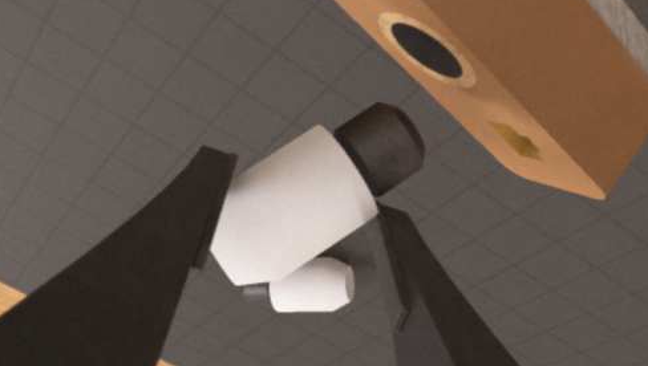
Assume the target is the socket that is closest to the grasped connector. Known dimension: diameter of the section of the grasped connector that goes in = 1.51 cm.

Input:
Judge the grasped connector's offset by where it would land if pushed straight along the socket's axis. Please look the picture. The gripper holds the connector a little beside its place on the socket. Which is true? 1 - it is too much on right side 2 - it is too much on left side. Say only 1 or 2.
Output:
1

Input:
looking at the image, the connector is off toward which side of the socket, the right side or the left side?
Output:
the right side

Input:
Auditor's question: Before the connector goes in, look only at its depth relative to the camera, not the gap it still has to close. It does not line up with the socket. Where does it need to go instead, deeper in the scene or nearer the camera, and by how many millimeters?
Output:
Nearer the camera, 5 mm

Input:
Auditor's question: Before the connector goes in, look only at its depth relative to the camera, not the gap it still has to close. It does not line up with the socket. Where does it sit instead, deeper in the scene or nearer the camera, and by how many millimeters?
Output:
Deeper in the scene, 5 mm

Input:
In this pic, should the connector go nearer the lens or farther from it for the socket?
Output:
Nearer

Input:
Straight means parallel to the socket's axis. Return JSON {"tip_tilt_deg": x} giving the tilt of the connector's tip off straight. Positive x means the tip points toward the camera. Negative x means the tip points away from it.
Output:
{"tip_tilt_deg": -2}

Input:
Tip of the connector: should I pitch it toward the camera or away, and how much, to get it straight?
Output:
Toward, 2°

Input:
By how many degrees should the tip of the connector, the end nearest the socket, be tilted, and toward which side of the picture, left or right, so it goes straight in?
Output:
20° to the left

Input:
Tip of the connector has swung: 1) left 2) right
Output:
2
